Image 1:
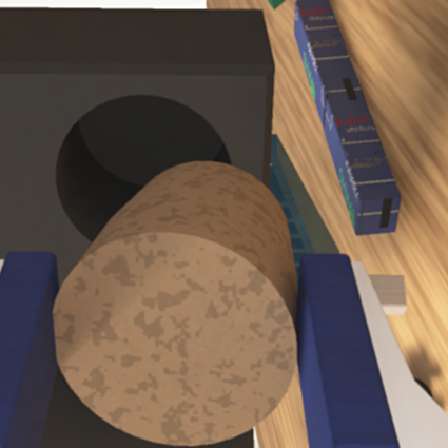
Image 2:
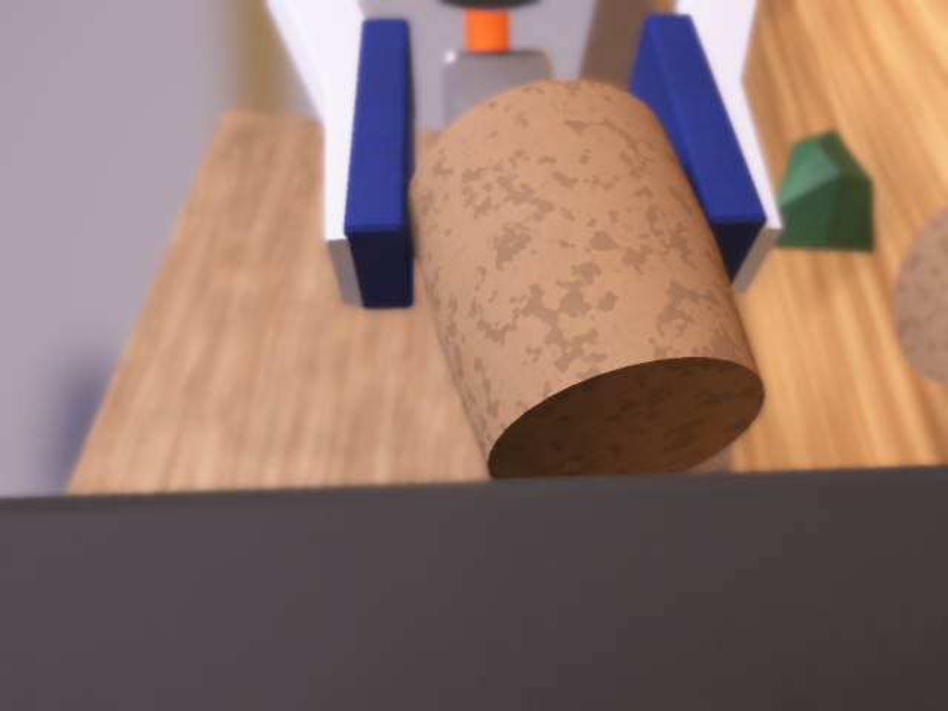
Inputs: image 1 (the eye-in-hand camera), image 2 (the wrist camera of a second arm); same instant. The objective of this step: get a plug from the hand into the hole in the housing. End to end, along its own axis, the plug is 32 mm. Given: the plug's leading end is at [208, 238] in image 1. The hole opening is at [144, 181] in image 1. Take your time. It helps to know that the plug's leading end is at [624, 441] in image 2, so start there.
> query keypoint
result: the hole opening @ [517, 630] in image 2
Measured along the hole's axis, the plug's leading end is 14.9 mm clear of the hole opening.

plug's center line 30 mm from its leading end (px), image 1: [174, 337]
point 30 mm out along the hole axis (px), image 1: [132, 266]
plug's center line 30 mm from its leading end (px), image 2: [543, 213]
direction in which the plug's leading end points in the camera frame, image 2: [0.18, 0.80, -0.57]
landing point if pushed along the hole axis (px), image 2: [657, 615]
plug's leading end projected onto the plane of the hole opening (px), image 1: [207, 198]
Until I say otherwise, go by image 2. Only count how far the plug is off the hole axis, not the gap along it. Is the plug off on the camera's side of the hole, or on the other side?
the camera's side
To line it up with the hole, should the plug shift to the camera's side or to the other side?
the other side
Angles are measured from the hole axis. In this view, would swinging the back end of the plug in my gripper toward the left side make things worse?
Yes
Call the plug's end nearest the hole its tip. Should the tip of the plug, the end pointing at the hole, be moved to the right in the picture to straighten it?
No
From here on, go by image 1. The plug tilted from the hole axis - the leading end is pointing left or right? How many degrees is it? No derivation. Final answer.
right, 8°
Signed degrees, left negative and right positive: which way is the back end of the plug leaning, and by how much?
-8°
